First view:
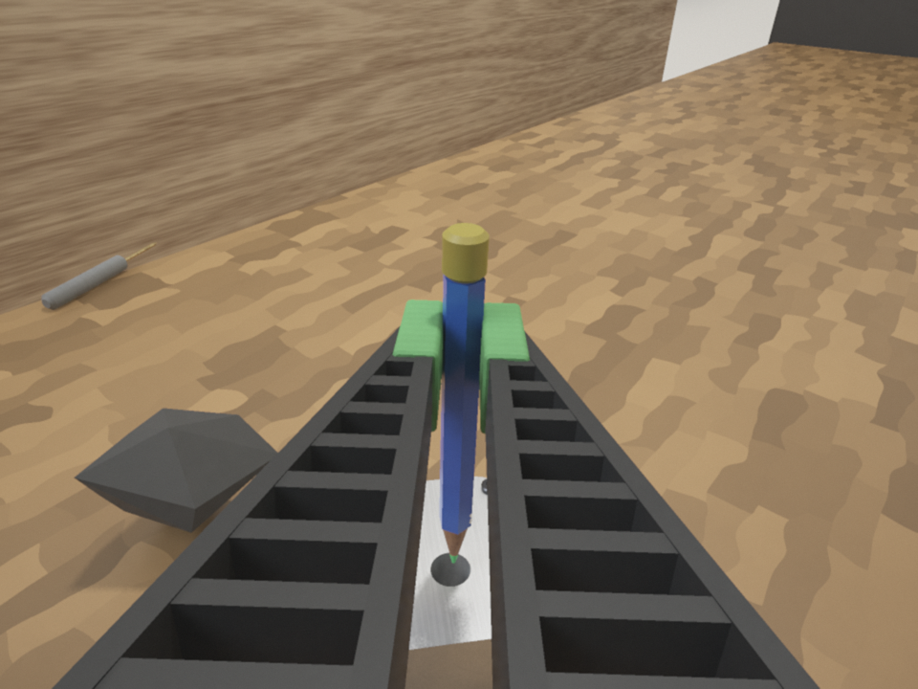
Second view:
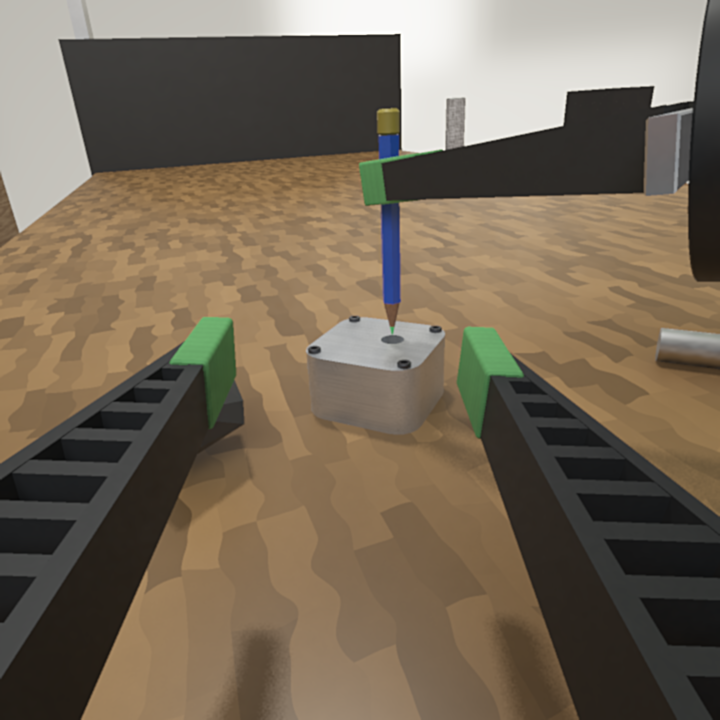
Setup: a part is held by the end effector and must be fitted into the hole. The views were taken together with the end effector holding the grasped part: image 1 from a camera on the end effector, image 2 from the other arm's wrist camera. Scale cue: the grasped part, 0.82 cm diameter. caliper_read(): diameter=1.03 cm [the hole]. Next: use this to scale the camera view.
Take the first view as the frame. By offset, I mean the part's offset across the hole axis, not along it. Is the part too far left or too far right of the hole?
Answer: right

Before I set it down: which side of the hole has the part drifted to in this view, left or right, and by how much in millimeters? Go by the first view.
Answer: Right, 1 millimeter
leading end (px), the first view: (453, 561)
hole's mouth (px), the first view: (450, 569)
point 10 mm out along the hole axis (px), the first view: (451, 542)
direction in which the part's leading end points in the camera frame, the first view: [-0.03, 0.84, 0.55]
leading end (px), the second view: (392, 334)
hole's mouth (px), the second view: (392, 339)
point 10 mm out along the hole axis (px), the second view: (392, 318)
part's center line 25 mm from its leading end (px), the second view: (391, 278)
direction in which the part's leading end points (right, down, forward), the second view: [0.05, 0.90, 0.43]
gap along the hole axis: 2 mm
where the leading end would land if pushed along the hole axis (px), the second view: (392, 338)
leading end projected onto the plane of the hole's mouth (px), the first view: (453, 567)
